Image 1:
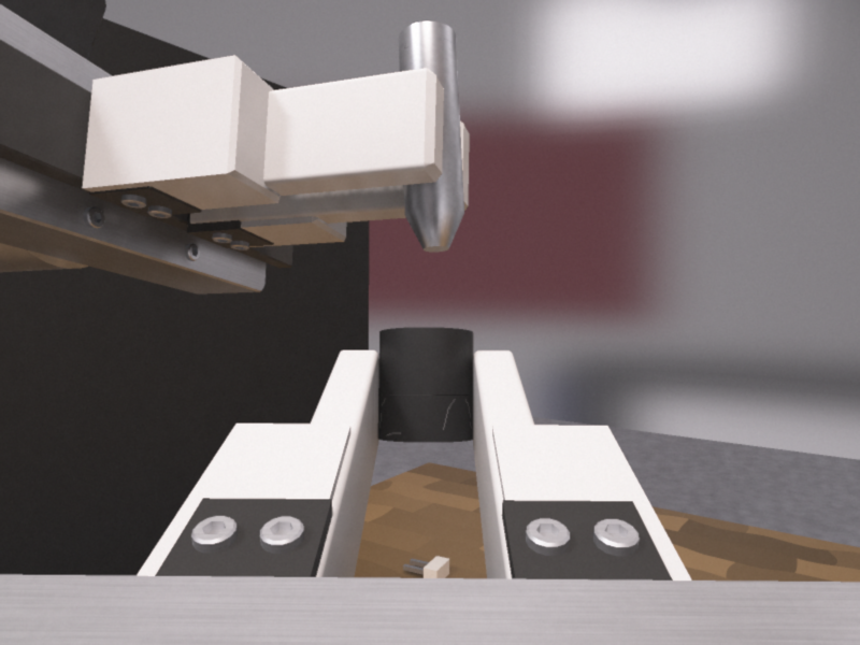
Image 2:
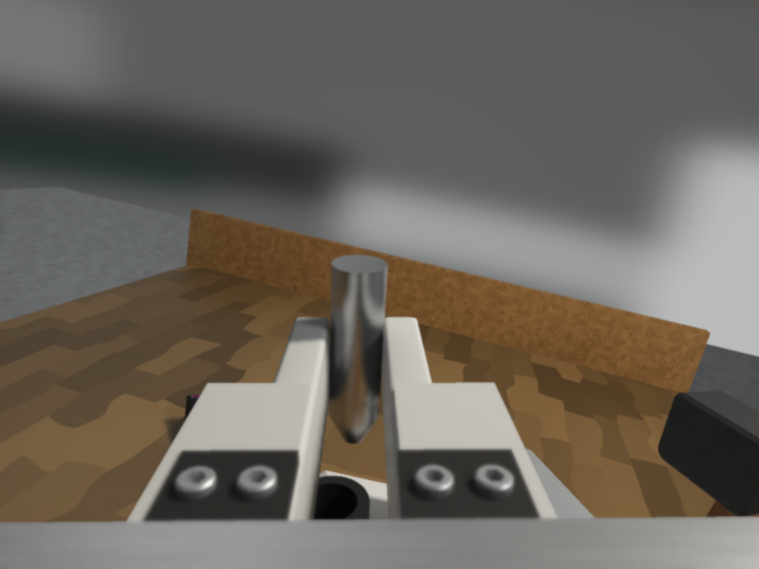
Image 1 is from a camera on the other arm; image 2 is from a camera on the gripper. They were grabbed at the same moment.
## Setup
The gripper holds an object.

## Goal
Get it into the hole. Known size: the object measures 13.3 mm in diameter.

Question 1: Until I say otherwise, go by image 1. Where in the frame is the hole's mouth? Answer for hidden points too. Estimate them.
[426, 332]

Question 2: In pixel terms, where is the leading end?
[436, 249]

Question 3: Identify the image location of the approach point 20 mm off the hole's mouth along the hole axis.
[426, 246]

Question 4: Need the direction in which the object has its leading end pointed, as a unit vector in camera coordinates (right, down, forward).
[0.04, 0.99, -0.11]

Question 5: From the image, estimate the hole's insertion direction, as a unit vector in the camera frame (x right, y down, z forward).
[-0.01, 0.99, -0.12]

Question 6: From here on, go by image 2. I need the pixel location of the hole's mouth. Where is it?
[330, 501]

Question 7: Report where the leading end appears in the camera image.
[353, 437]

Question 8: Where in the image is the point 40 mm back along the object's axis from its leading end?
[358, 300]

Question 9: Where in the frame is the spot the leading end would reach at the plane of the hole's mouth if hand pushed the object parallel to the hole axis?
[352, 491]

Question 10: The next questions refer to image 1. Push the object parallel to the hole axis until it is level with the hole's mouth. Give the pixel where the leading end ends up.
[435, 329]

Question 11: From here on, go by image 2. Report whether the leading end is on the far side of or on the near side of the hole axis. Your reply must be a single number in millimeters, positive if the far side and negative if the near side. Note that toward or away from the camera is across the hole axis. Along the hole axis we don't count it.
3.8

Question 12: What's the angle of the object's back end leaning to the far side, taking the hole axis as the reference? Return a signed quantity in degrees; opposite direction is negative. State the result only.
-2

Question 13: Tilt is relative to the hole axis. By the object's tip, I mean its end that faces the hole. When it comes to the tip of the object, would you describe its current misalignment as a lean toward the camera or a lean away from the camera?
Away

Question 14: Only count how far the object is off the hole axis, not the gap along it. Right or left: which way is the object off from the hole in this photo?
It's off to the right.

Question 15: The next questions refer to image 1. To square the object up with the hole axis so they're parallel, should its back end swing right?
Yes

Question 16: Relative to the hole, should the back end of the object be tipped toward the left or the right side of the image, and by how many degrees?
Toward the right side, 3 degrees
